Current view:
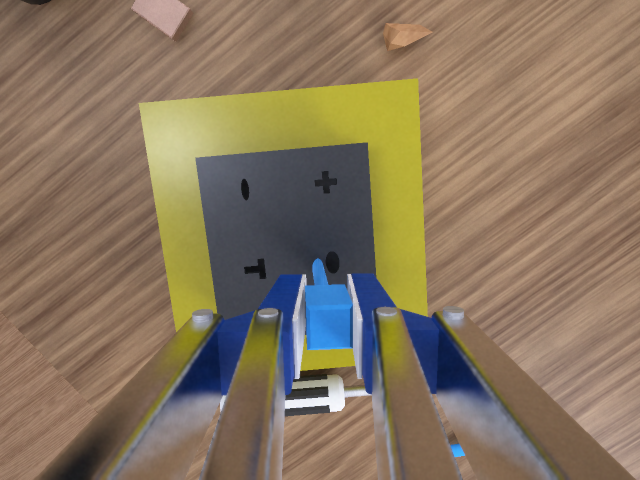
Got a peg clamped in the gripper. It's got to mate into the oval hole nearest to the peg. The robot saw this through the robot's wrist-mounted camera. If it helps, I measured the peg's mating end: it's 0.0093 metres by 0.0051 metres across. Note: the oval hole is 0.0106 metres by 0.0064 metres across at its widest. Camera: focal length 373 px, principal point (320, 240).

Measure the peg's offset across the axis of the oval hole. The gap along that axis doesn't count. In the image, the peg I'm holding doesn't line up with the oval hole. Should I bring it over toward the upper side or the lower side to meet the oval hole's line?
upper
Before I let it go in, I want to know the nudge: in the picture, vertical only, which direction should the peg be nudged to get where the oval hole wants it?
Up
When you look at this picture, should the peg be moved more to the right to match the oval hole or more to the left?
right
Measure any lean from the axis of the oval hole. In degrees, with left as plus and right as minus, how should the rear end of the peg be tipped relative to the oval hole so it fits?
+2°
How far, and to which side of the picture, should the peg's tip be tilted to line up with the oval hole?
2° to the right
